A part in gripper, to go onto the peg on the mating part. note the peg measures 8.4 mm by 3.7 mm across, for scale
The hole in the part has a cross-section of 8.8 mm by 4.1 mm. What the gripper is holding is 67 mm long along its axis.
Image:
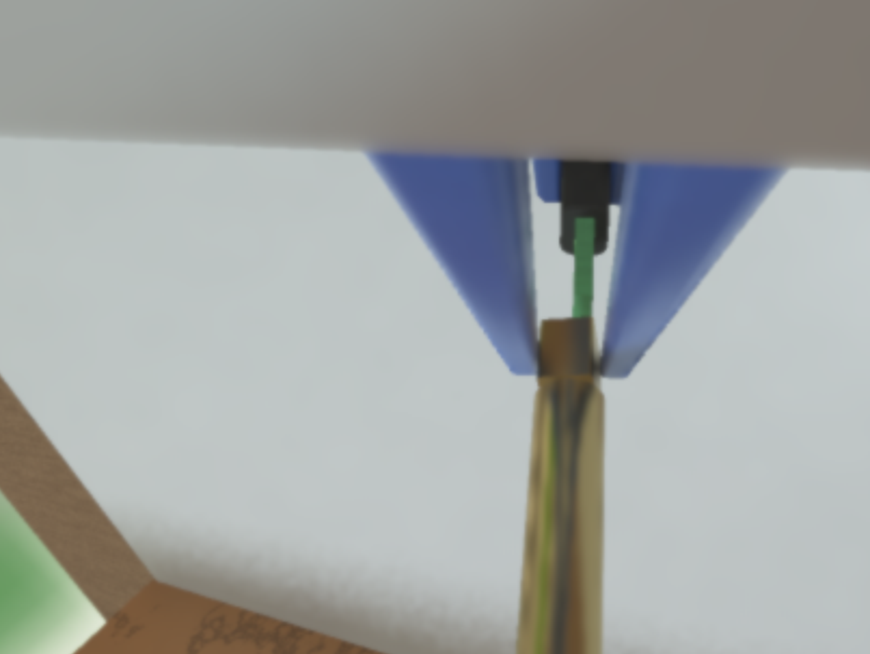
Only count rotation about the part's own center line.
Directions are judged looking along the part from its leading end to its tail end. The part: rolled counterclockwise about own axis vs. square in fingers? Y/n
no

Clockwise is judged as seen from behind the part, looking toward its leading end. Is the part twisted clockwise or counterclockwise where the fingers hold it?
counterclockwise
